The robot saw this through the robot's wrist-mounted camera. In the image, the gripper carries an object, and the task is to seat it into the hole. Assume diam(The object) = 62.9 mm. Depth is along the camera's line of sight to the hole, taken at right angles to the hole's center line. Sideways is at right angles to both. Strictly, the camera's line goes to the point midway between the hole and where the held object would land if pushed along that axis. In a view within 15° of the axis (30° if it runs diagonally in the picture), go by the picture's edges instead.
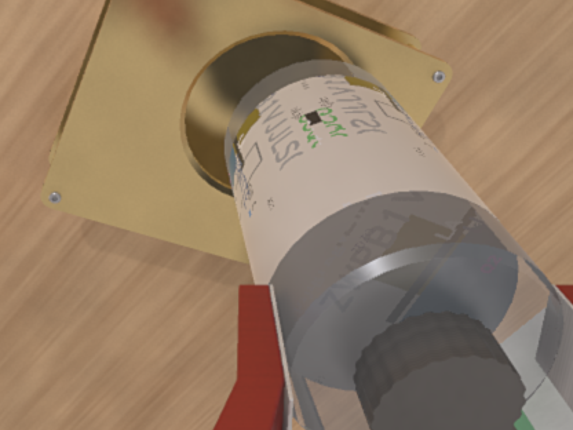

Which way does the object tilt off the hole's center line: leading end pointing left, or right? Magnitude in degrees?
Right, 1 degree

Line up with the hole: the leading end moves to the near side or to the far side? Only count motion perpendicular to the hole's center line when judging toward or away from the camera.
Near side

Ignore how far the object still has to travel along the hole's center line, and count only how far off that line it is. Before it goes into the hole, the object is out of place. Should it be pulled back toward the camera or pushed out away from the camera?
Pulled back
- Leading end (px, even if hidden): [310, 140]
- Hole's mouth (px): [274, 122]
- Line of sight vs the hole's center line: 29 degrees
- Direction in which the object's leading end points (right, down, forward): [-0.09, -0.46, 0.89]
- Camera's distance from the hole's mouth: 23.9 cm
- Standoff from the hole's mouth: 10.4 mm
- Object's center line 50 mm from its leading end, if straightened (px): [354, 221]
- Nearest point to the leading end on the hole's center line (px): [280, 135]
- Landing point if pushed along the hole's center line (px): [303, 127]
